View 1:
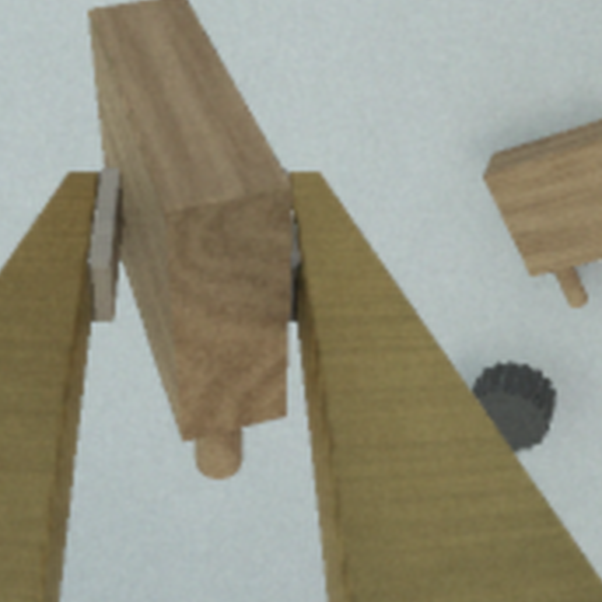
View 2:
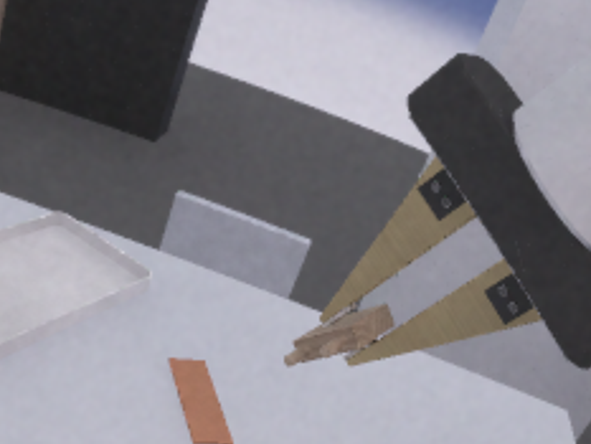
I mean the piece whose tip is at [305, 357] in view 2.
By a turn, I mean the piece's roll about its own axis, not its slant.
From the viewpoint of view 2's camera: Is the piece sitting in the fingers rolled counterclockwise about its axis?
No
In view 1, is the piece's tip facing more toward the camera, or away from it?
Away
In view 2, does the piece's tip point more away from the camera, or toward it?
Toward
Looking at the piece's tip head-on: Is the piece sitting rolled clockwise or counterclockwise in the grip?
Clockwise
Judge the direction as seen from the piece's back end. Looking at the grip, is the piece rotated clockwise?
No
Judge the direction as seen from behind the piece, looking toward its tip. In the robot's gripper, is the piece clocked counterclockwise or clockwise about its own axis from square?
Counterclockwise
